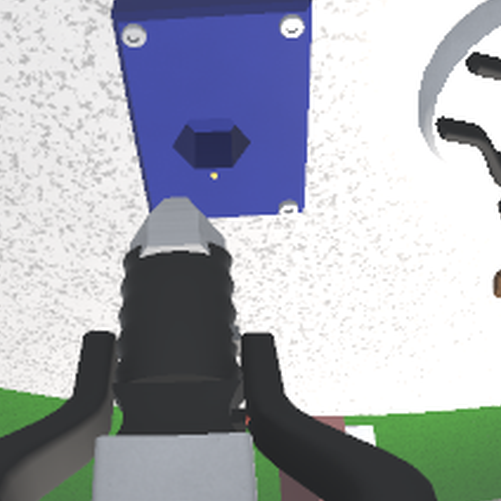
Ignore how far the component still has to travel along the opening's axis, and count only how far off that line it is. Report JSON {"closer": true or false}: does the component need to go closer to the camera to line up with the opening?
{"closer": false}
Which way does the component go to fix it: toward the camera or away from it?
Away from the camera, 9 mm.
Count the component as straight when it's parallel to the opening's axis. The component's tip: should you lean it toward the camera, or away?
toward
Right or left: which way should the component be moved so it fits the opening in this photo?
right
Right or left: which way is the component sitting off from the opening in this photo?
left
